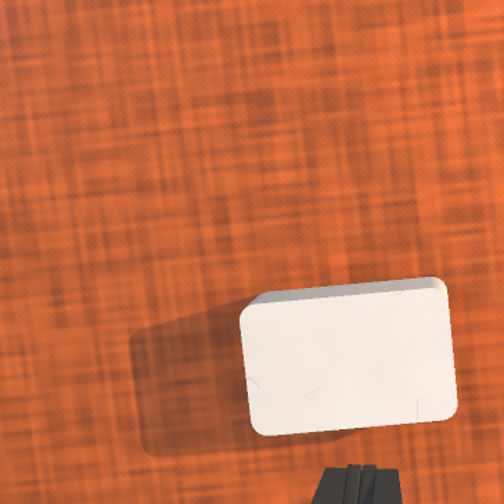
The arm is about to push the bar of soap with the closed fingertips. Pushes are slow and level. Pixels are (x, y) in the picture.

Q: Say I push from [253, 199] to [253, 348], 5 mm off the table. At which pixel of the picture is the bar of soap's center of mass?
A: [352, 354]

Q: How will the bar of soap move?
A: It slides, and turns counterclockwise by about 35° (seen from above).
